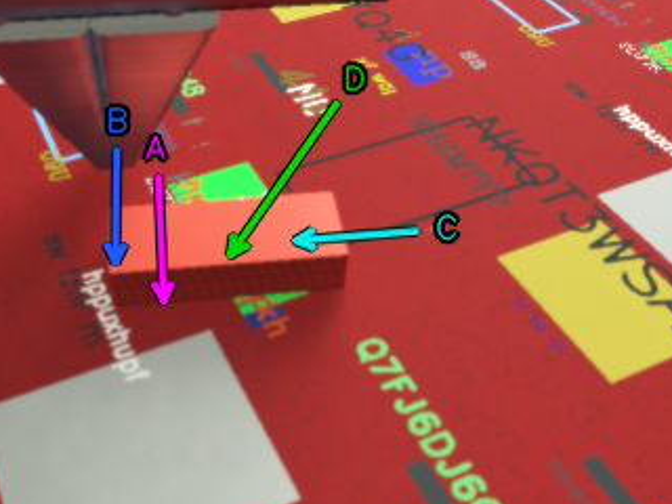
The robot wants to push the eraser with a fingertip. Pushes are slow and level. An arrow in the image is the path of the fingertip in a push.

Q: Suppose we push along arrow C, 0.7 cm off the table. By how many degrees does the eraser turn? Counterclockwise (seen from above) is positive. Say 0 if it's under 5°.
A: 0
